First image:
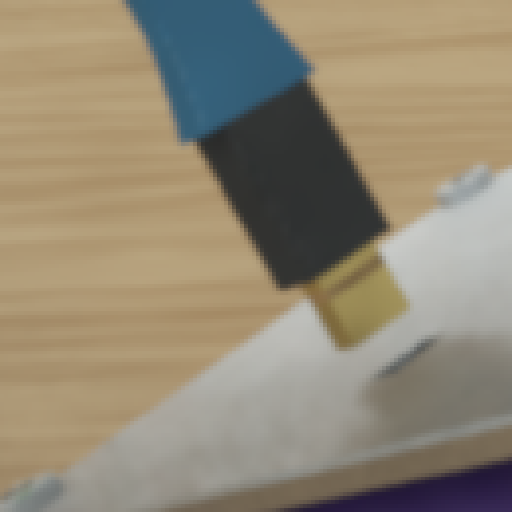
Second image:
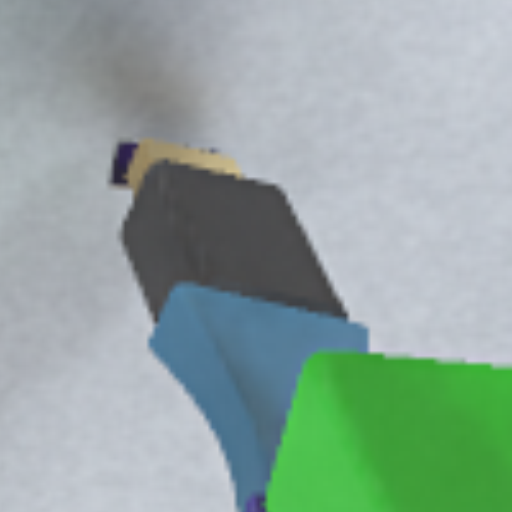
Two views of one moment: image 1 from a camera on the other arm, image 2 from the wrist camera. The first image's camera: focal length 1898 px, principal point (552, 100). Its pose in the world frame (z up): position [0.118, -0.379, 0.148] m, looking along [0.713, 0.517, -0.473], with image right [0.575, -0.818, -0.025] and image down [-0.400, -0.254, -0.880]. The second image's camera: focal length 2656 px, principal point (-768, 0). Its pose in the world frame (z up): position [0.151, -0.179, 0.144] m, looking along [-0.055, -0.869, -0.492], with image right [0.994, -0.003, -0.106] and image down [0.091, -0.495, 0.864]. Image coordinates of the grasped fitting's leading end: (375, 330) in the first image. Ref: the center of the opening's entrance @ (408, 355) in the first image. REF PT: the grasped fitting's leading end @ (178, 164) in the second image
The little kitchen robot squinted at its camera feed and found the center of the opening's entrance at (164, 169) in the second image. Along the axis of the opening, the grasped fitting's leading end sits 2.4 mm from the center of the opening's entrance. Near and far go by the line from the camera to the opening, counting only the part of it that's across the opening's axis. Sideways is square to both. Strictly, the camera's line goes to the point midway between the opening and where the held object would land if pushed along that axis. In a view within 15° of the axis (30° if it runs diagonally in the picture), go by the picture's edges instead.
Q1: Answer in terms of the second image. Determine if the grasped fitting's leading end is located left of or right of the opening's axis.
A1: right
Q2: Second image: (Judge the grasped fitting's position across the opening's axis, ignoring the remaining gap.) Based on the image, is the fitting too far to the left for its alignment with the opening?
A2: No
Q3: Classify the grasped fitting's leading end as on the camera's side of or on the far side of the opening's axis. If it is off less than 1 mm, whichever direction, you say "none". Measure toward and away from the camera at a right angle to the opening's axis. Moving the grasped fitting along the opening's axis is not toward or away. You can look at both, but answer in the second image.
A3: camera's side
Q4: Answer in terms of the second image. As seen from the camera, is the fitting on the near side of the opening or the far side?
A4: near
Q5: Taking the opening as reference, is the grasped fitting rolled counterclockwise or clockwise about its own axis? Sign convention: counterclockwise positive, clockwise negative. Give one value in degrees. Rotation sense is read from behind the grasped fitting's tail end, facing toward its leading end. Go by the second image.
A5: -9
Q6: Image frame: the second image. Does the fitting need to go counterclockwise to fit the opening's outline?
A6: Yes
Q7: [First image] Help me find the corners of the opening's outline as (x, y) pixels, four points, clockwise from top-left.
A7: (370, 379), (421, 339), (446, 332), (395, 372)
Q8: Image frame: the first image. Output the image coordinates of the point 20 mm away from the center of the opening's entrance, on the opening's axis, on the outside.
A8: (259, 90)
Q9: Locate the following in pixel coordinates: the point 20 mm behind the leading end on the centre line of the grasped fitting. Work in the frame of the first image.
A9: (226, 66)
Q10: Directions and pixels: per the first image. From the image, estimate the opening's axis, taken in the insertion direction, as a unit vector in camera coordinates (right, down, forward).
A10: [0.48, 0.87, 0.11]
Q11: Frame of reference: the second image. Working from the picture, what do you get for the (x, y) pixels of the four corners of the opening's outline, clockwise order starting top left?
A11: (120, 143), (218, 152), (208, 194), (110, 185)
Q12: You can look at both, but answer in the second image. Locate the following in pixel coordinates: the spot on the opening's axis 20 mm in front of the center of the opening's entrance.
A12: (256, 375)
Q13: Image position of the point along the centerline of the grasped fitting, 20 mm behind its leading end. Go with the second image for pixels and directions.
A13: (274, 375)
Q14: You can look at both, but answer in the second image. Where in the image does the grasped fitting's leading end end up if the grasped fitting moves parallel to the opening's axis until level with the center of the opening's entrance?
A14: (168, 143)
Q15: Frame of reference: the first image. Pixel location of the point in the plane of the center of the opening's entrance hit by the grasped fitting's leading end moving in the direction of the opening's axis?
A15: (392, 361)
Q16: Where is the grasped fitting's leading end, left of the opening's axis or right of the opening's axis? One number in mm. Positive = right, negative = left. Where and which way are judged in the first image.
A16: -1
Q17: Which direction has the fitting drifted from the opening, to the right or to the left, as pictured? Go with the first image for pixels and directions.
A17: It has drifted to the left.
